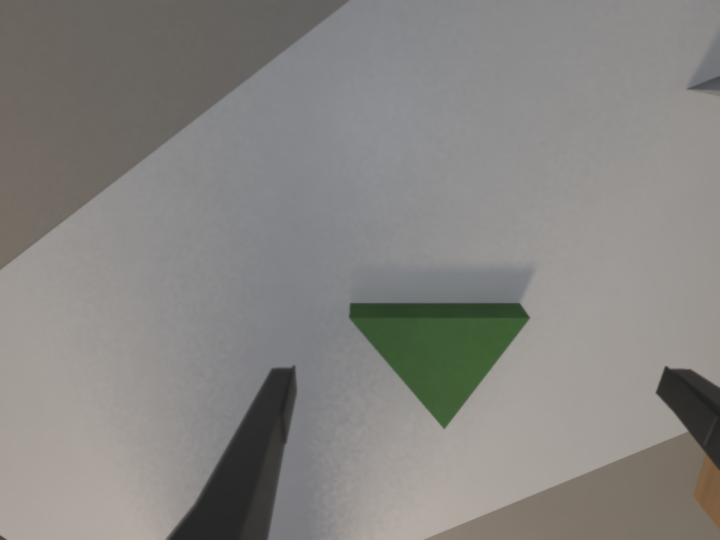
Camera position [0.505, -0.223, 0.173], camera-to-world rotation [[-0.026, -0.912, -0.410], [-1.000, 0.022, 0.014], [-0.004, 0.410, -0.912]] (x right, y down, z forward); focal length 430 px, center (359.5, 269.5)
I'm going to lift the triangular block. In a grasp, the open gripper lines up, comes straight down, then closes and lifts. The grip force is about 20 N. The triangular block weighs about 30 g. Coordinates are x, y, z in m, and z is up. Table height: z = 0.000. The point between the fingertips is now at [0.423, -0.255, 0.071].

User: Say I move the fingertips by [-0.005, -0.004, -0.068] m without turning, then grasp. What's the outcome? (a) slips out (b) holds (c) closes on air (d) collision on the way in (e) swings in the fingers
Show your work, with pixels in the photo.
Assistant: Open fingertips: [326, 289] and [567, 289]
Their height above the table: 0.004 m
Way in: clear.
Between the pads: nothing. They close 0.004 m to the side of it.
Answer: c
